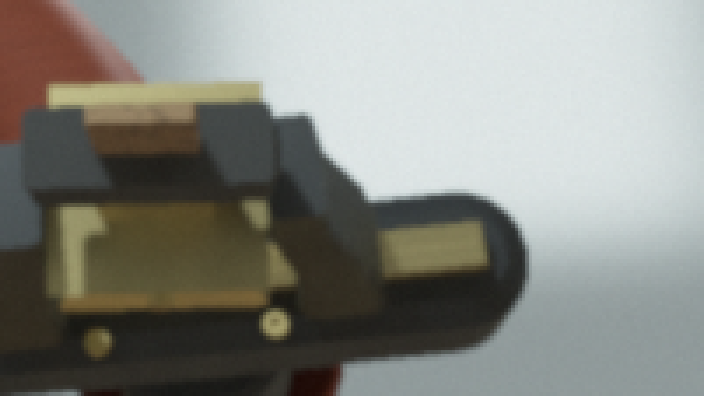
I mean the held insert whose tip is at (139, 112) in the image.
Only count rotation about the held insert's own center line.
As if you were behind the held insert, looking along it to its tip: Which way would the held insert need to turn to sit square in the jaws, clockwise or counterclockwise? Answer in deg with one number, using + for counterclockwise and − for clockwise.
-4
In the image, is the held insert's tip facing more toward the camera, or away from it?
Toward
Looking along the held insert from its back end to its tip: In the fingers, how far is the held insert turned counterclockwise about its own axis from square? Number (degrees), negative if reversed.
+4
